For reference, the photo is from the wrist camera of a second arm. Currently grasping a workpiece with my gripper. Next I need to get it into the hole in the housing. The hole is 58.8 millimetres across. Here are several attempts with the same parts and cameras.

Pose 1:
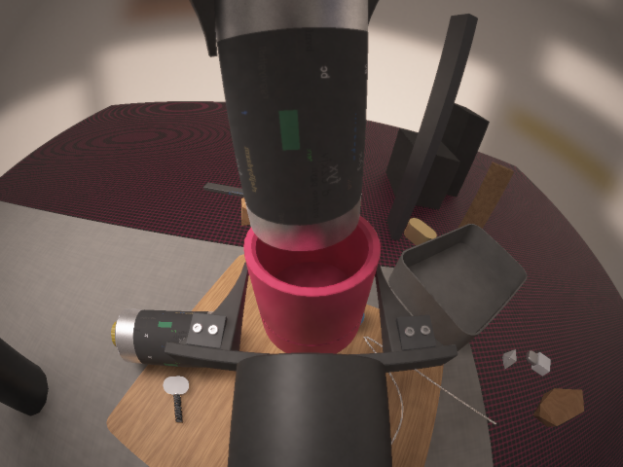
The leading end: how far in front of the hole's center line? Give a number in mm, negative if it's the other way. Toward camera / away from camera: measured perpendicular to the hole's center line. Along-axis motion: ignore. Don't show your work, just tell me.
-9

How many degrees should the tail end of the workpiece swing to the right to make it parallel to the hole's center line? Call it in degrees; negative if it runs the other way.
3

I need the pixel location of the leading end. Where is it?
[304, 215]

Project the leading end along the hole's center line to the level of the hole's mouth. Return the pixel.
[304, 228]

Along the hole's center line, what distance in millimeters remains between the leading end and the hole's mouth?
9 mm

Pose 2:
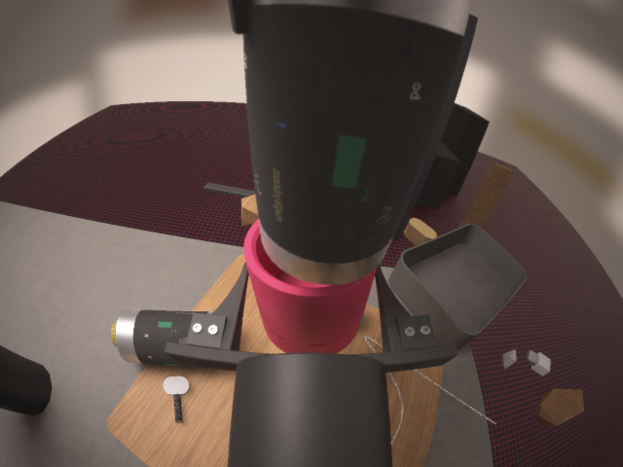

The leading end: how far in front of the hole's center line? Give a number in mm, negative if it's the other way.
11

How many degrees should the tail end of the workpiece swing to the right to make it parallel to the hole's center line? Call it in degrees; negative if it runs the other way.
-3

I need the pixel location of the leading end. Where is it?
[325, 231]

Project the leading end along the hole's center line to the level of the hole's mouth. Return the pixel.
[323, 255]

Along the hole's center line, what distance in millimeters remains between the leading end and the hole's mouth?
15 mm

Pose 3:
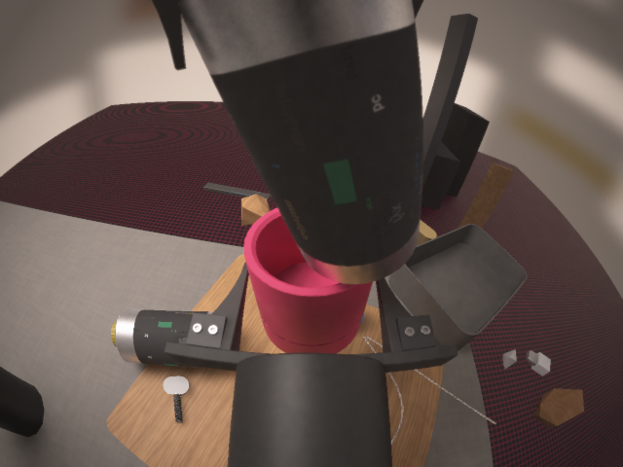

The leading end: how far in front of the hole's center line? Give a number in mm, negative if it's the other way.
5

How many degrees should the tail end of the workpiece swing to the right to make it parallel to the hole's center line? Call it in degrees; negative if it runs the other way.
14

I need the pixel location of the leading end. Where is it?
[358, 232]

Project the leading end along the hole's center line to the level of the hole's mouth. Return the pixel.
[355, 249]

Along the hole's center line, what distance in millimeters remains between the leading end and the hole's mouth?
11 mm

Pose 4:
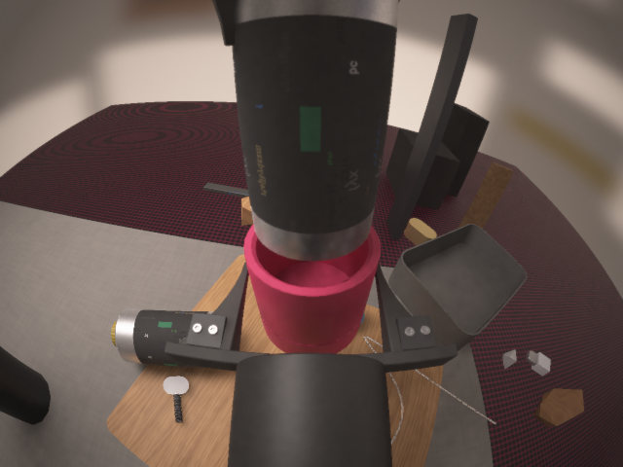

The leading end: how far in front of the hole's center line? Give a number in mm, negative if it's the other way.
0

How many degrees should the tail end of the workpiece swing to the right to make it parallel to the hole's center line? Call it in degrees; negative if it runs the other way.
0

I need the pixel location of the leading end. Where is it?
[312, 221]

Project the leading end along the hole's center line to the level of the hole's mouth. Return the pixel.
[312, 239]

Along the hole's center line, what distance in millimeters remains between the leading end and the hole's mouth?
12 mm

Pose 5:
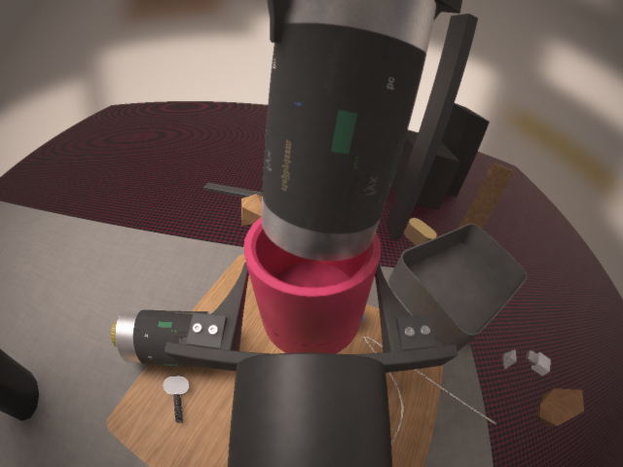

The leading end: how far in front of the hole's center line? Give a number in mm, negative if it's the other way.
-2

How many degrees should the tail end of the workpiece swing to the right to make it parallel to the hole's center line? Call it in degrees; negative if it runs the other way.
-7

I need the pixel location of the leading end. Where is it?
[318, 224]

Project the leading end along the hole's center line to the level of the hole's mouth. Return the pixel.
[317, 236]

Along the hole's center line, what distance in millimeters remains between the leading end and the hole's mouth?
8 mm

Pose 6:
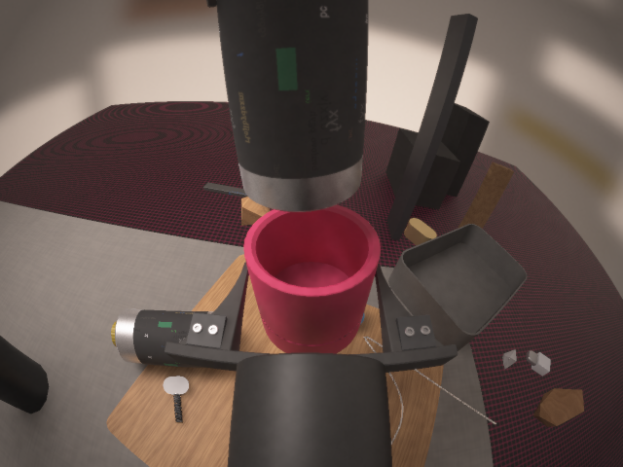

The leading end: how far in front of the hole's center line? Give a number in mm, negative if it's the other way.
-11

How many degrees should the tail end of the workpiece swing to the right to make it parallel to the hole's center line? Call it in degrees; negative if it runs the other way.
2

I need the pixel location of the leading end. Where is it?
[302, 180]

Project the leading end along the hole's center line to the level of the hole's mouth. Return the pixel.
[302, 225]

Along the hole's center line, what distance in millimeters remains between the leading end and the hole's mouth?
28 mm

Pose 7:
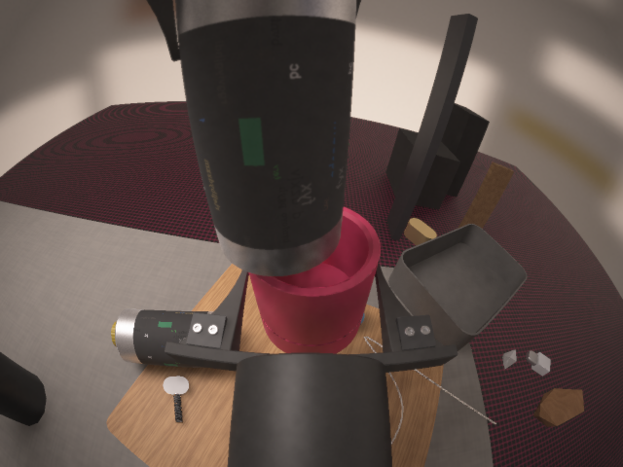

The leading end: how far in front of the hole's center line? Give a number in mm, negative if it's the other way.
6

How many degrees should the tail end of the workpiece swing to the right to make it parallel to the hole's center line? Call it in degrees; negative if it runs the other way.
0

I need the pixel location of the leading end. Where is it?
[279, 232]

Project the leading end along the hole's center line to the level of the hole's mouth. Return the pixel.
[281, 249]

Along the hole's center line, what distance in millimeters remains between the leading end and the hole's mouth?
11 mm

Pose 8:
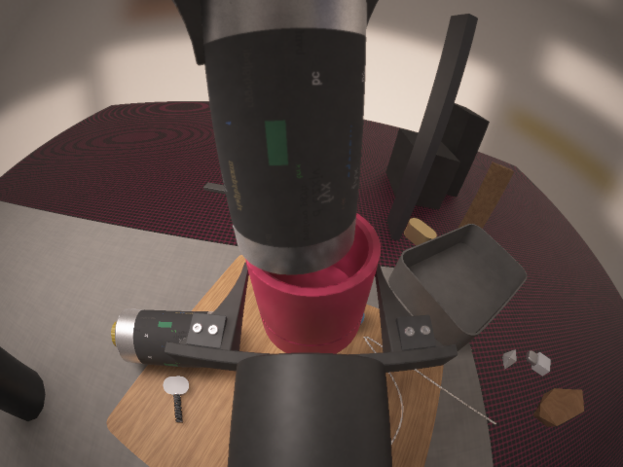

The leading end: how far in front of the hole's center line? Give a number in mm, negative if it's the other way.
4

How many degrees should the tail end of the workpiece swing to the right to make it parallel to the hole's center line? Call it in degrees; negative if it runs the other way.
1

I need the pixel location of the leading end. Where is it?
[295, 235]

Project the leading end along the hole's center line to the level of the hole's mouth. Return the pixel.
[296, 245]

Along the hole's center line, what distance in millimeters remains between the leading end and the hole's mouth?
7 mm
